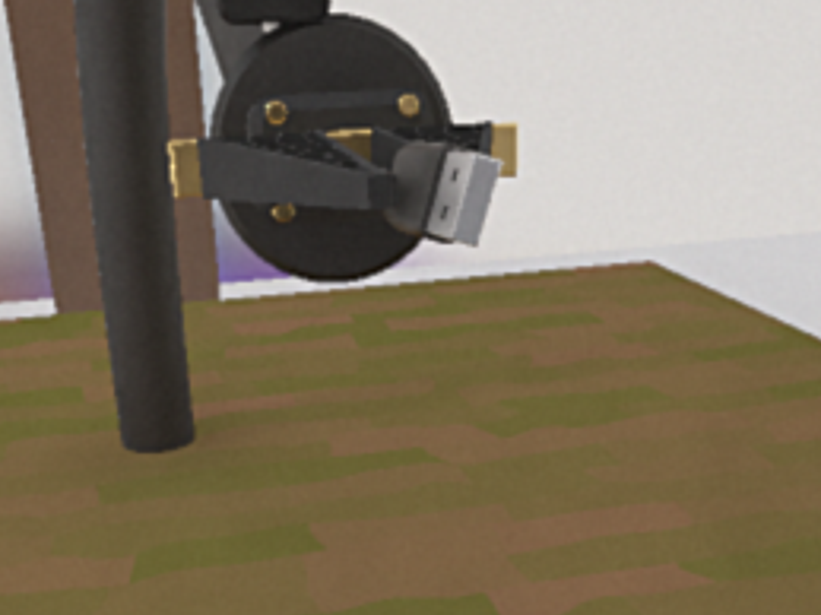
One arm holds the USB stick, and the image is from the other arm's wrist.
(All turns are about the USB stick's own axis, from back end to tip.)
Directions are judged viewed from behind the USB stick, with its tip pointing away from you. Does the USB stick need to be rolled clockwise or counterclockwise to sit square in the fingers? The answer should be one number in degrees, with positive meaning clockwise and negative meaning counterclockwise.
19
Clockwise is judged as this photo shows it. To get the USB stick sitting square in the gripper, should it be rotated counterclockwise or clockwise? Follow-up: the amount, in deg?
19° counterclockwise
